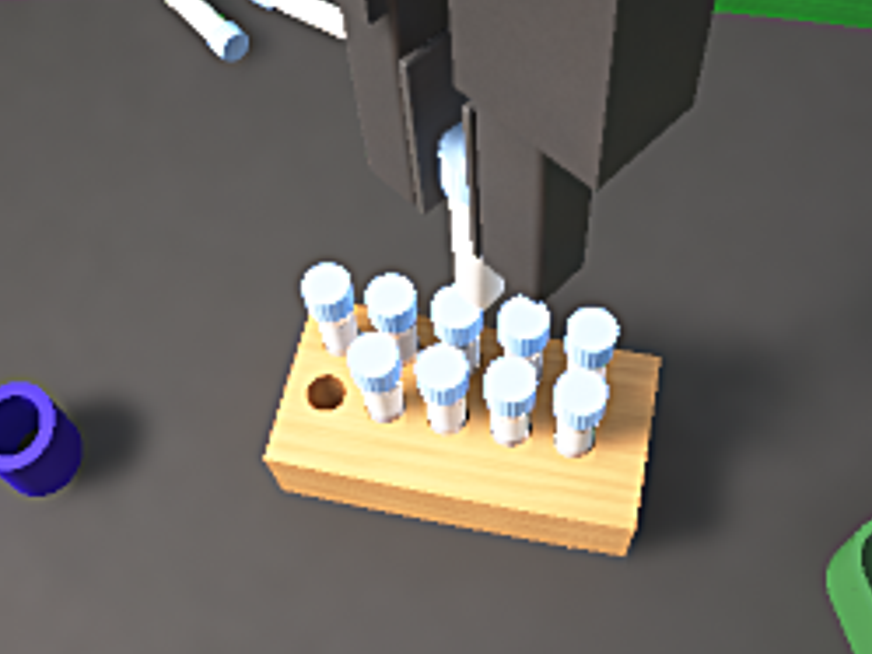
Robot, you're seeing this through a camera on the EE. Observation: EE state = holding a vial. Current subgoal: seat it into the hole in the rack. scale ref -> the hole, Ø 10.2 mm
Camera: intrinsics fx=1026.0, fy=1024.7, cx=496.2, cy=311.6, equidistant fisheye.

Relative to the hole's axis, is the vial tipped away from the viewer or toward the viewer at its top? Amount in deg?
1 deg away

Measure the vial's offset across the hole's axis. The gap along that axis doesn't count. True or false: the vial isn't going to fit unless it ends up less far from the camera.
False

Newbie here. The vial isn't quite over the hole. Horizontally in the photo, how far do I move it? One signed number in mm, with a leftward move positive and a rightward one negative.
+37.6 mm

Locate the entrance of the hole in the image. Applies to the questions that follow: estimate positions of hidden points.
[326, 393]

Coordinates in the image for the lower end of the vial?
[481, 305]

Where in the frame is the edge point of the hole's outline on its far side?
[322, 375]

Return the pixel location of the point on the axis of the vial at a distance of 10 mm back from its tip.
[480, 278]

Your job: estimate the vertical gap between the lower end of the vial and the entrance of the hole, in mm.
55.1

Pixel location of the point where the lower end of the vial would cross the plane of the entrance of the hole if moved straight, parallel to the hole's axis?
[487, 416]

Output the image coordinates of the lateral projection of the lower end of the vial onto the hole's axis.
[283, 279]
